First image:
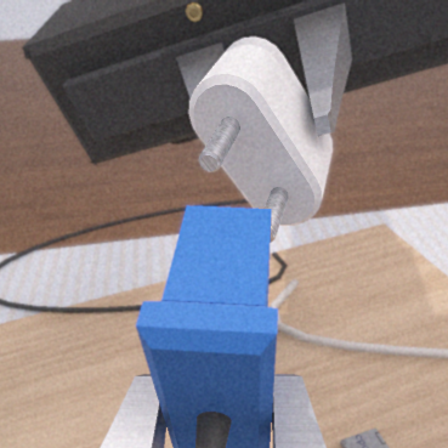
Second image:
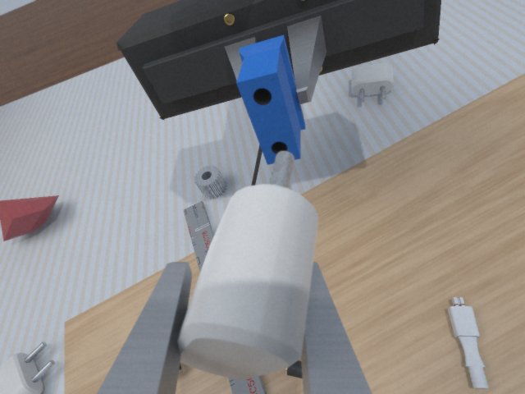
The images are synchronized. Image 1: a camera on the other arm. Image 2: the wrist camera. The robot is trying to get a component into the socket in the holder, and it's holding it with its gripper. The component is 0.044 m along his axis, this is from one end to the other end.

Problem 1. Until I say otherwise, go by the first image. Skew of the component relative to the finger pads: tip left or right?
left

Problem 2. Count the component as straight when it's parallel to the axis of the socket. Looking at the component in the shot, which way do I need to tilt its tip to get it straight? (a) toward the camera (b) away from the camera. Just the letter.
b

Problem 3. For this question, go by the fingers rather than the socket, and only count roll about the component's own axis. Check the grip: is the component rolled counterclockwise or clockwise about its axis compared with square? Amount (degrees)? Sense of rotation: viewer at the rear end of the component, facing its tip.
clockwise, 19°

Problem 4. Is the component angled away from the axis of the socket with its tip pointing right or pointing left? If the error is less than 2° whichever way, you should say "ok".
left

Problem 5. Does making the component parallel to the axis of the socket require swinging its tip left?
no

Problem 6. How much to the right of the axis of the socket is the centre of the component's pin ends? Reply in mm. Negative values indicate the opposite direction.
-1.1

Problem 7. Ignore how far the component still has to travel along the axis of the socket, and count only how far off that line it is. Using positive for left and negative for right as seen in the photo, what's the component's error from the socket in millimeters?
+1.1 mm

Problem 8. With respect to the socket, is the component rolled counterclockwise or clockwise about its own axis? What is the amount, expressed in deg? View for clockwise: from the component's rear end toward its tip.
clockwise, 37°

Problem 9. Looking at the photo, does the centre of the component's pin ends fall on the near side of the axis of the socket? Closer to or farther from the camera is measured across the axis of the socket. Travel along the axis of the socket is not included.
no

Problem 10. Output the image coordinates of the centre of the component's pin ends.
(238, 201)

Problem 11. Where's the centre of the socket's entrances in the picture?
(232, 283)

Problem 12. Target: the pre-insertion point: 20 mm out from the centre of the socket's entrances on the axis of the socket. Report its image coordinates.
(243, 206)

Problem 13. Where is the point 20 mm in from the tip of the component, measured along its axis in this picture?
(259, 153)

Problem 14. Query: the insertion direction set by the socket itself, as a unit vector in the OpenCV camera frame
[-0.07, 0.74, -0.67]

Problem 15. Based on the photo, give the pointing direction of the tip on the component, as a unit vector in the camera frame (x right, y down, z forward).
[-0.22, 0.68, -0.70]

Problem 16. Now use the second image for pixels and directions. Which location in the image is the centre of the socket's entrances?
(271, 124)

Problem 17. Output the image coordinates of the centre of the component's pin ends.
(272, 179)

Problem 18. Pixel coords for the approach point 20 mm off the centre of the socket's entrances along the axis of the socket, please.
(266, 166)

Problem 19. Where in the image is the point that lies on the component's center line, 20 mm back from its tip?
(254, 246)

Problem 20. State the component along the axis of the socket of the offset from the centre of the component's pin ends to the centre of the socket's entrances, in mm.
23.6 mm

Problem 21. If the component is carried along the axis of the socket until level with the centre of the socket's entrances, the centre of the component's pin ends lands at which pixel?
(276, 127)

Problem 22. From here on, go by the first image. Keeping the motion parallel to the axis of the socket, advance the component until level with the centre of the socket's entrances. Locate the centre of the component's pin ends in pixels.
(225, 289)
